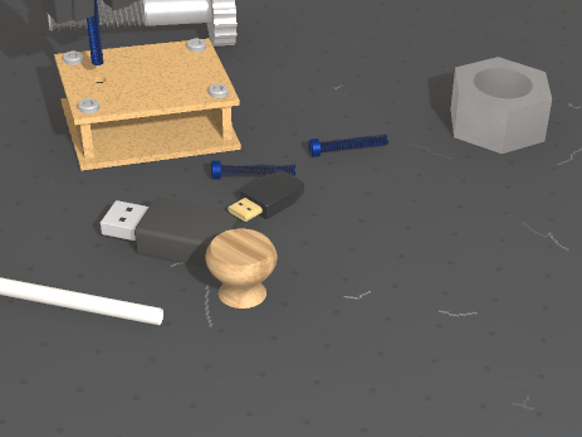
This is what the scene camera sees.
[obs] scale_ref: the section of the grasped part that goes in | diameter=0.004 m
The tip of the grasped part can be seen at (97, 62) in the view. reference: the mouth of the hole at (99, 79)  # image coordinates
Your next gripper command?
It's lined up and straight, so slide it straight in.

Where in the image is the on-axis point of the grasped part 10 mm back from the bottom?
(94, 34)

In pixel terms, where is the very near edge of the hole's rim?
(99, 83)

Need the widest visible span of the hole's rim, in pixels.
15

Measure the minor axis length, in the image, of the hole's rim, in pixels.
7

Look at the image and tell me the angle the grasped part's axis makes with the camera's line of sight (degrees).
61

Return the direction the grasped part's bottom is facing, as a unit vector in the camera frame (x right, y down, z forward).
[-0.09, 0.73, 0.68]

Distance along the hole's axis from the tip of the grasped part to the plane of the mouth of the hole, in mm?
6 mm

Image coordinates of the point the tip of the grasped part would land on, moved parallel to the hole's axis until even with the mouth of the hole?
(99, 79)

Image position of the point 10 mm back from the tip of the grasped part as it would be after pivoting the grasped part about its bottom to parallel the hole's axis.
(94, 34)

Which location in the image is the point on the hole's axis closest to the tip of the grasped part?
(97, 62)
